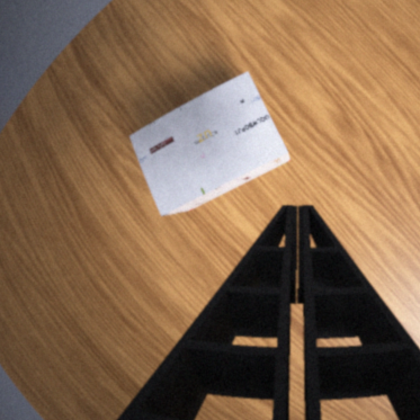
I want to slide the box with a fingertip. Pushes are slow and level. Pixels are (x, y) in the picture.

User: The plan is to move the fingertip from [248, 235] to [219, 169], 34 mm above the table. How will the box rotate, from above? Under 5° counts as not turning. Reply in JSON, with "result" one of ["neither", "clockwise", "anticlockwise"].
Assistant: {"result": "neither"}
